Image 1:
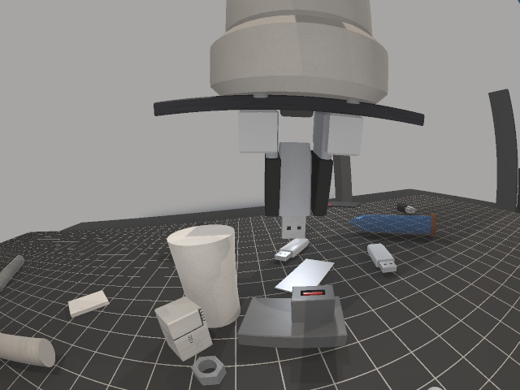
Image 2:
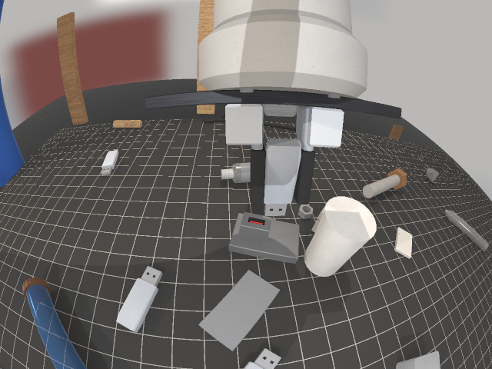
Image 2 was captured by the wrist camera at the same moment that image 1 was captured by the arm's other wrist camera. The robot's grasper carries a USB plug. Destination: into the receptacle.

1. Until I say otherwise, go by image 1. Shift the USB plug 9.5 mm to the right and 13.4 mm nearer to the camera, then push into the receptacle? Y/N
No. Swing the USB plug's top 5° to the left and 2° nearer to the camera, pivoting on its leading end. Turn it 11° clockwise, as seen from its top. Then make that move, and push it straight in.
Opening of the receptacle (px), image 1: x=312, y=292
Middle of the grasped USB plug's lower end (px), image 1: x=293, y=237
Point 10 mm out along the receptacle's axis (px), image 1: x=313, y=275
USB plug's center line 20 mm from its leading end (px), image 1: x=294, y=199
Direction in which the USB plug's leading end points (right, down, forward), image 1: [0.00, 0.99, 0.10]
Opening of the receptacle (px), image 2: x=256, y=221
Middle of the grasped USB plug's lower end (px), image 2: x=274, y=213
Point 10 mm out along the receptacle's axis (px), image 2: x=258, y=212
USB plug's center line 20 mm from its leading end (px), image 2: x=278, y=188
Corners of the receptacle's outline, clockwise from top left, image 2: x=248, y=216, x=265, y=220, x=264, y=225, x=247, y=221
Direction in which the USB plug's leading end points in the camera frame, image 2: [0.00, 0.75, 0.66]
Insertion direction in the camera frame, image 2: [-0.09, 0.76, 0.64]
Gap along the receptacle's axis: 26.0 mm
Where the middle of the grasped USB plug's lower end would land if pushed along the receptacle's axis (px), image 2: x=267, y=237
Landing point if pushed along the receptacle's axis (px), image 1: x=294, y=280
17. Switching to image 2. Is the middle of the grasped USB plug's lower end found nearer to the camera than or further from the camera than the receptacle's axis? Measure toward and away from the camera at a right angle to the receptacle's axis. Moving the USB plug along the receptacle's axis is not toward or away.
Nearer
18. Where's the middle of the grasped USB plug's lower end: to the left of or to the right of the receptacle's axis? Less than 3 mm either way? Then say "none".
Right
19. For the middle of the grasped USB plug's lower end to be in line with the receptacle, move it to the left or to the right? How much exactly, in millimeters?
10.4 mm left
